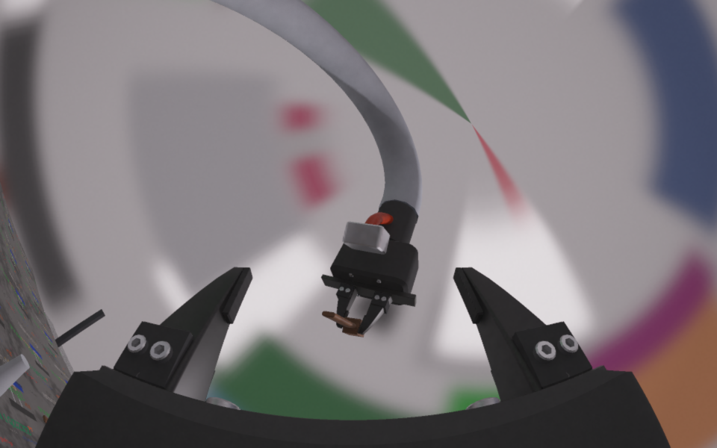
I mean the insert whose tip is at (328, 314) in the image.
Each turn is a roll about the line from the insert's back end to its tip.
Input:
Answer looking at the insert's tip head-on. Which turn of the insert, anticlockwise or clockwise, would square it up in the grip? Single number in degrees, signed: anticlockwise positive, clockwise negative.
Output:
-7
